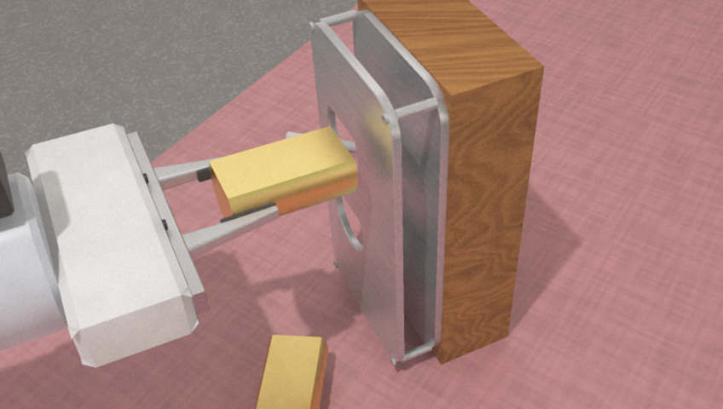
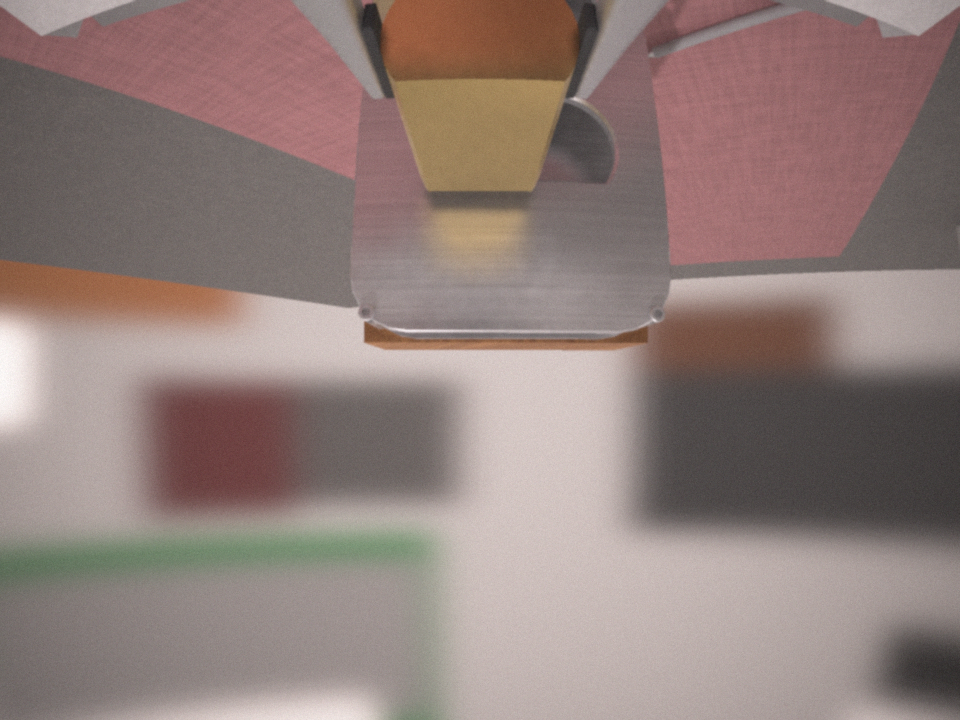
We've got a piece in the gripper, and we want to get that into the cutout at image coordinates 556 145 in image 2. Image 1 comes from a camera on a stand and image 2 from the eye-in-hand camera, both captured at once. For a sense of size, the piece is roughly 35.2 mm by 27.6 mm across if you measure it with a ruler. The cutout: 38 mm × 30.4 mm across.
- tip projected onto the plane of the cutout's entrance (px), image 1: [360, 152]
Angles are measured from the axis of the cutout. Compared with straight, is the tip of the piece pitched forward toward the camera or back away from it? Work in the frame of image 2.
The tip is pitched back away from the camera.
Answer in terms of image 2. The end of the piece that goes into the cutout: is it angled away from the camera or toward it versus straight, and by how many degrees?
Away from the camera, 2°
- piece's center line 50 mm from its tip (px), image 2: [479, 66]
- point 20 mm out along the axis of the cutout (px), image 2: [566, 115]
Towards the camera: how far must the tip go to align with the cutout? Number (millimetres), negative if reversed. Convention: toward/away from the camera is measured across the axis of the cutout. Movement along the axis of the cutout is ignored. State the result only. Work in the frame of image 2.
-13.4
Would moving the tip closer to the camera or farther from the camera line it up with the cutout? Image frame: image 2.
farther
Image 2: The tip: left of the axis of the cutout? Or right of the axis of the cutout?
left
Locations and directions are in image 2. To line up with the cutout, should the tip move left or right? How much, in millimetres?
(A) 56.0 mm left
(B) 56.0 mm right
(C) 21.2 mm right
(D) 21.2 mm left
C
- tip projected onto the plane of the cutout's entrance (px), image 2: [479, 170]
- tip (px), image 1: [342, 158]
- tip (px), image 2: [479, 157]
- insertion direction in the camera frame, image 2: [-0.01, 0.04, 1.00]
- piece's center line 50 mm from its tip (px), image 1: [245, 188]
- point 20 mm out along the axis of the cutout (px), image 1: [306, 151]
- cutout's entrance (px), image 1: [342, 140]
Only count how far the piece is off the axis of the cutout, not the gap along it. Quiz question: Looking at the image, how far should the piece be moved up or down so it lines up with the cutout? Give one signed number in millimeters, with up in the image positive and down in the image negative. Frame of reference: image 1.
+8.8 mm
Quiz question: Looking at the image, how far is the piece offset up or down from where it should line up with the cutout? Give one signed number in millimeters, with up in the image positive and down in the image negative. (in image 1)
-8.8 mm
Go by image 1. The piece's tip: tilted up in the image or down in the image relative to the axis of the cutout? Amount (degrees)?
down, 1°
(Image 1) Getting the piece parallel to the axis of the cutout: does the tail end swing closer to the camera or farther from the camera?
farther
